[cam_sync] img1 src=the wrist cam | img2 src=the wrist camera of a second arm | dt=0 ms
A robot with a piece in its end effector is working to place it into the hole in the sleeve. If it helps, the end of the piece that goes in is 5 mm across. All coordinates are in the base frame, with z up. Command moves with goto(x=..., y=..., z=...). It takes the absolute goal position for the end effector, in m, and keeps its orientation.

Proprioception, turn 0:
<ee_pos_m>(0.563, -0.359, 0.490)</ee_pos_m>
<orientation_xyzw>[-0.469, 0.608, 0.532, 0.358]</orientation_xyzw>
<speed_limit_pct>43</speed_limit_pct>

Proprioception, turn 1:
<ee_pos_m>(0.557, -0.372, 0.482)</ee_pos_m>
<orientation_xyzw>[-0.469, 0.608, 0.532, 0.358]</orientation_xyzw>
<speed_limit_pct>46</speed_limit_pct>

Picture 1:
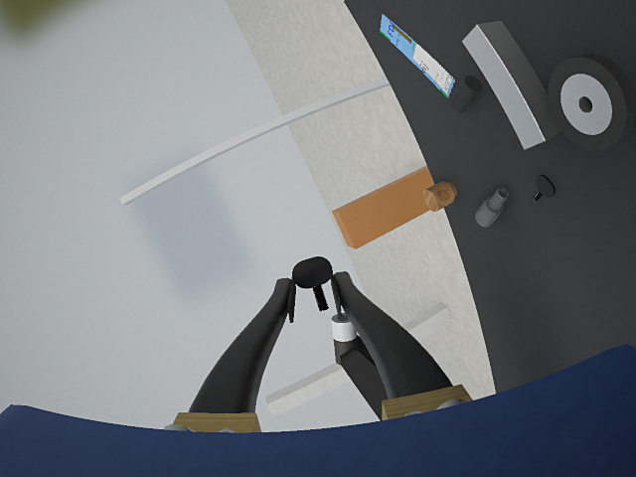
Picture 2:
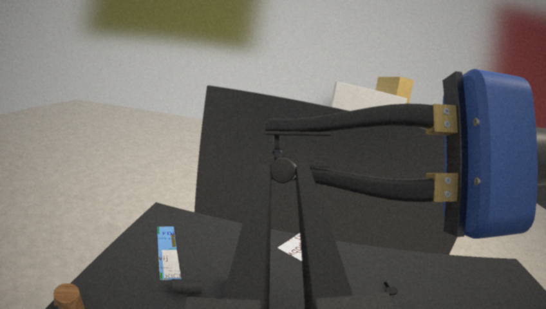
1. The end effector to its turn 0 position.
goto(x=0.563, y=-0.359, z=0.490)
